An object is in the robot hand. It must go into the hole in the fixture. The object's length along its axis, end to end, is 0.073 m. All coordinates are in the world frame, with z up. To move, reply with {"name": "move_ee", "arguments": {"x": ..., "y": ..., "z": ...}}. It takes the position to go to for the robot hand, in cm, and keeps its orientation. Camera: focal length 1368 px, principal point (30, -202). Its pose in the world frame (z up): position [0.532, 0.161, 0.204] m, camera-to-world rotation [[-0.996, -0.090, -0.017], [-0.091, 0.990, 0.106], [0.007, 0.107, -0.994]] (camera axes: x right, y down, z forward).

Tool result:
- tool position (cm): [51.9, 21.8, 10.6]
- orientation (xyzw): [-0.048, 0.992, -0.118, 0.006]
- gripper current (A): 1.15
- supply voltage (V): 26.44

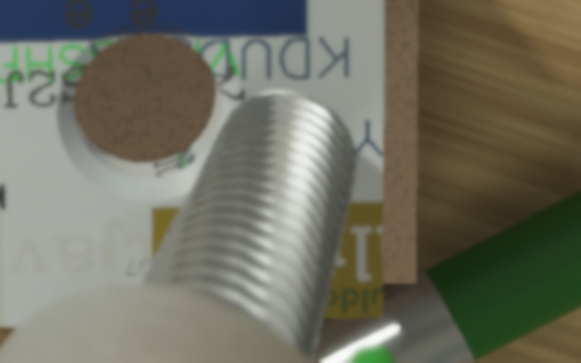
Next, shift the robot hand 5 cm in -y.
{"name": "move_ee", "arguments": {"x": 51.9, "y": 16.8, "z": 10.6}}
